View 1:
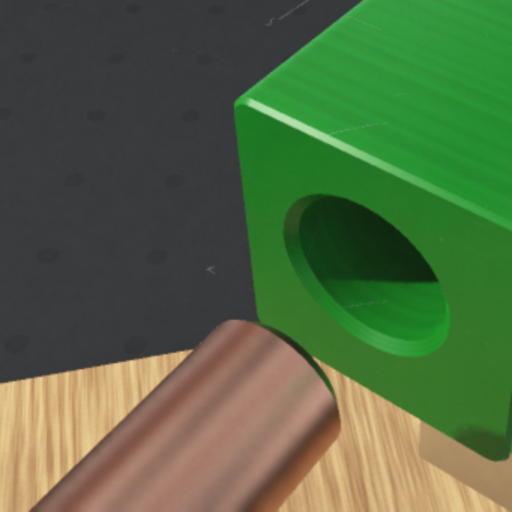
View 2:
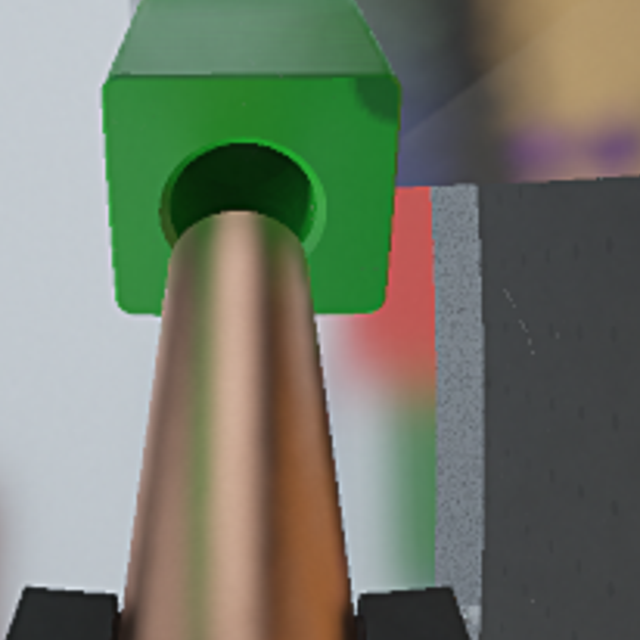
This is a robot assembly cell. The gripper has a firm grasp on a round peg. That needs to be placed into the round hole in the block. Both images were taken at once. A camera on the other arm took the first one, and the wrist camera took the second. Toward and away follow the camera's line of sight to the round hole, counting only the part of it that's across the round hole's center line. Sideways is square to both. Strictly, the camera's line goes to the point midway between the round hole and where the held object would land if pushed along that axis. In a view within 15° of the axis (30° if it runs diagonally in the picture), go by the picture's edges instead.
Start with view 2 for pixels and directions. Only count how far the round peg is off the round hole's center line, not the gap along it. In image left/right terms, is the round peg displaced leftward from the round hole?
Yes
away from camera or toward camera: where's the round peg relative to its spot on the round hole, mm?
toward camera, 1.7 mm
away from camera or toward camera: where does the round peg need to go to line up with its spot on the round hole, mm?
away from camera, 1.7 mm
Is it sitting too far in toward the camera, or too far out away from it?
Too far in toward the camera
